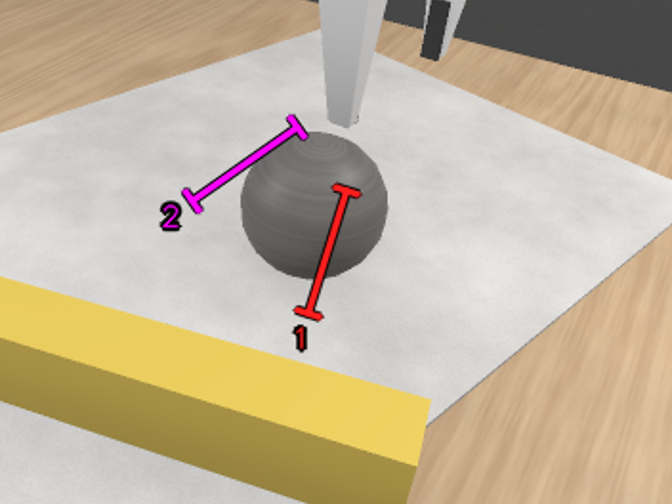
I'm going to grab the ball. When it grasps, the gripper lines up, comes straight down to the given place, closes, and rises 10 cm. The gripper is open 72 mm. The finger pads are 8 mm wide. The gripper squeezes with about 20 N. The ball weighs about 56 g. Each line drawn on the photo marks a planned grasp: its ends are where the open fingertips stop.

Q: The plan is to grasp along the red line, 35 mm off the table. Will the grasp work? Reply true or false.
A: false
